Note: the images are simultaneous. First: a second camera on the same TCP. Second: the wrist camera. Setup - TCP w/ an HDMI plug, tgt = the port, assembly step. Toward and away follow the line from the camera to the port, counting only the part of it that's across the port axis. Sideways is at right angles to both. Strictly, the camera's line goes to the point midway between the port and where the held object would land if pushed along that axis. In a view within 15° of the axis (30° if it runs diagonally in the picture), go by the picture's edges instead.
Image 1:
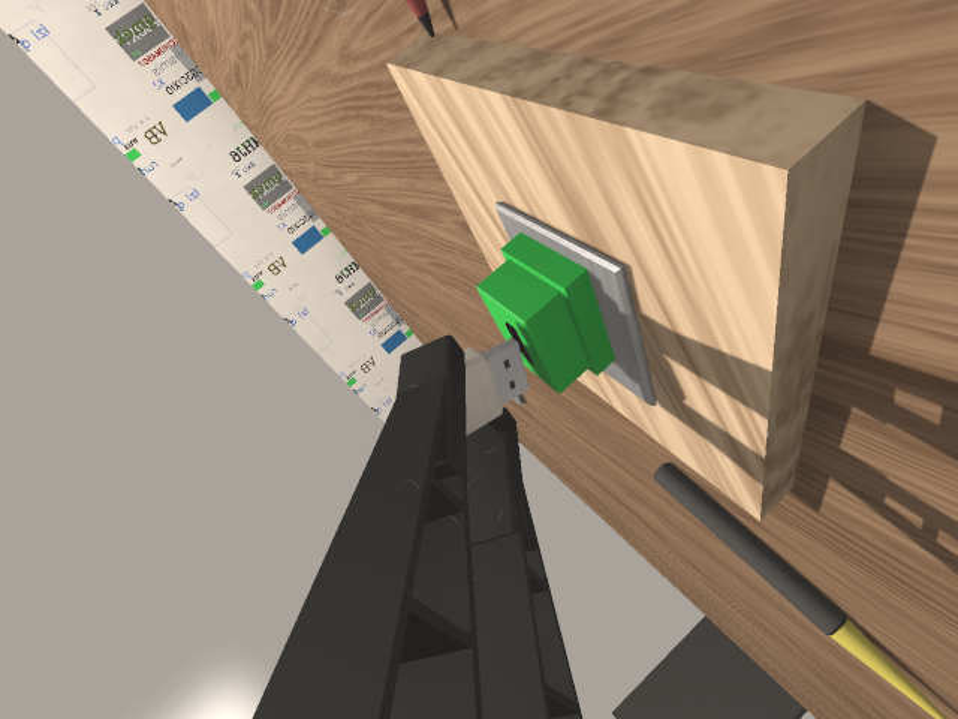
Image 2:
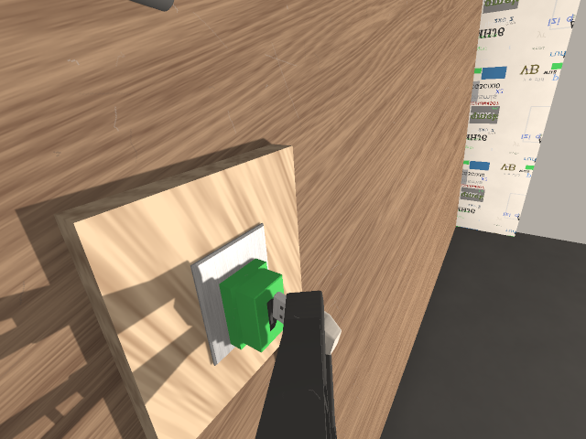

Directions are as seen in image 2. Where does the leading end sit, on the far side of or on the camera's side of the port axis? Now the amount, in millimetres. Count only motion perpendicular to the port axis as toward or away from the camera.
camera's side, 4 mm
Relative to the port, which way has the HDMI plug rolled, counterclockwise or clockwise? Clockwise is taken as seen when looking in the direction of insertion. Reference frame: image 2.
counterclockwise
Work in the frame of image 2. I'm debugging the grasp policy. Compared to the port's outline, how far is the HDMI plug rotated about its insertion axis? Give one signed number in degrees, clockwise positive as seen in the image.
-9°
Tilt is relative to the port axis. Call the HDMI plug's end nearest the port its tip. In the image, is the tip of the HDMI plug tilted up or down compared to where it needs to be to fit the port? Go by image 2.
up
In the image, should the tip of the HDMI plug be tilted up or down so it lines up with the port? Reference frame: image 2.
down
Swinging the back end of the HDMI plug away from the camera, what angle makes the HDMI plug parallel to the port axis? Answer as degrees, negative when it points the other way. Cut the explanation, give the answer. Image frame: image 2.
-13
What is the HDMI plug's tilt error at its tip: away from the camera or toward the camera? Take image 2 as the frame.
The tip is off by 13° toward the camera.
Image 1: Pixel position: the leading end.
(518, 362)
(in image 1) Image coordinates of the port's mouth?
(518, 342)
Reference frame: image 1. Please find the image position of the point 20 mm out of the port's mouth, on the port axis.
(453, 400)
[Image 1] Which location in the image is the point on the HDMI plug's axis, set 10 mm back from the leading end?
(484, 382)
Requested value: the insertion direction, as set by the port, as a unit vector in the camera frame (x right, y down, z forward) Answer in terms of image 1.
[0.75, -0.65, 0.13]
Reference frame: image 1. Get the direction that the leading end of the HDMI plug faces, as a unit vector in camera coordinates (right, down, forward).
[0.83, -0.46, 0.32]
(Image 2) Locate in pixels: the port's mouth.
(272, 313)
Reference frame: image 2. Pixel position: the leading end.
(276, 302)
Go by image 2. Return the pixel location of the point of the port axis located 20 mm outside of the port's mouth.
(314, 332)
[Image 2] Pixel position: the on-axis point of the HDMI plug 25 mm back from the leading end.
(330, 339)
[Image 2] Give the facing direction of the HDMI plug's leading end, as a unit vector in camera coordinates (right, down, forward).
[-0.81, -0.43, 0.40]
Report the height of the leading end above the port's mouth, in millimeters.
2 mm
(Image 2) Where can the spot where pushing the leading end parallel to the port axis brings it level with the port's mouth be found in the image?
(272, 301)
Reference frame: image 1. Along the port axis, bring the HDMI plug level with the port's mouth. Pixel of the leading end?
(525, 356)
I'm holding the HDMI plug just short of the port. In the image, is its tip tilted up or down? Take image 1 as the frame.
Down
